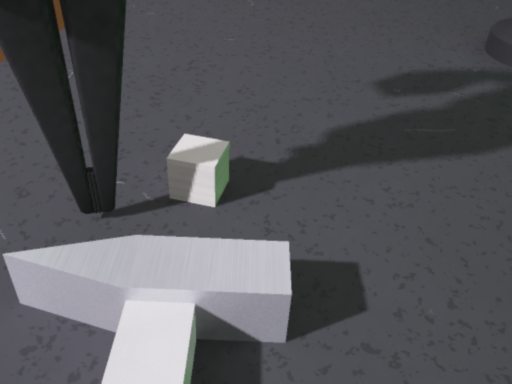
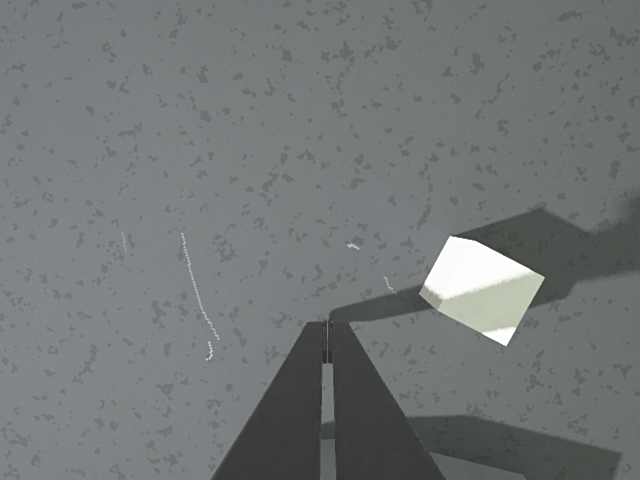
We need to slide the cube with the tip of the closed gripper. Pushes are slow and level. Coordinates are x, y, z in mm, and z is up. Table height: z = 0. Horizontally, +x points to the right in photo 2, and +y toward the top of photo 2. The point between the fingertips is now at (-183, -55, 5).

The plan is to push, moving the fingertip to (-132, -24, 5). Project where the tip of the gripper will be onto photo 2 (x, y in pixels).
(471, 240)

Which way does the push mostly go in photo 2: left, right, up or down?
right

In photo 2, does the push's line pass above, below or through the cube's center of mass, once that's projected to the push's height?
Above it

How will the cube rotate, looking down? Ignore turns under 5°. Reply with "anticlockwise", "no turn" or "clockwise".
clockwise
